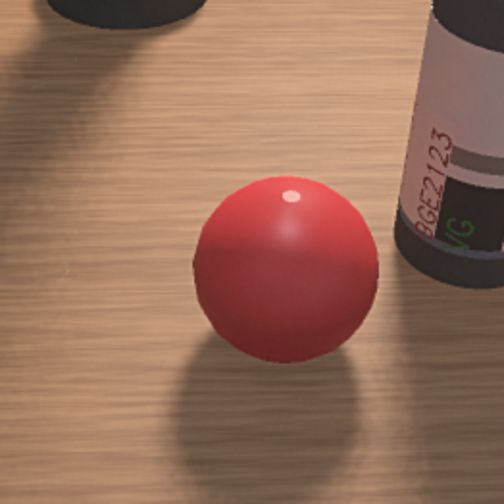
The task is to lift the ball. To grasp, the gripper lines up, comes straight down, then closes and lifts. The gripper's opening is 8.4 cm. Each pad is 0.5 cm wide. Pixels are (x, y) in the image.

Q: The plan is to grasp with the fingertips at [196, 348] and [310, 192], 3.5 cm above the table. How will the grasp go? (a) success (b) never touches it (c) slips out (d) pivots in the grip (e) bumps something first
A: a
